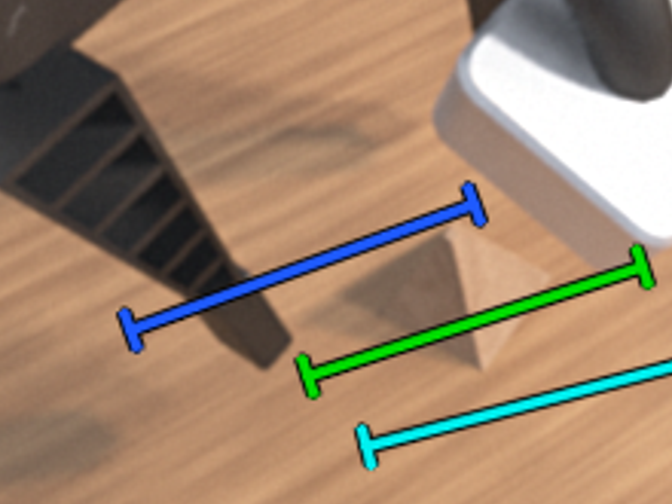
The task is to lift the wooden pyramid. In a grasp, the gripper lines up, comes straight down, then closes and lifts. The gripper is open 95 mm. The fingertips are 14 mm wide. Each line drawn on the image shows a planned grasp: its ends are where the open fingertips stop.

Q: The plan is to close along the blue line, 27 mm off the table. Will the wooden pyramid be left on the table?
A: Yes.
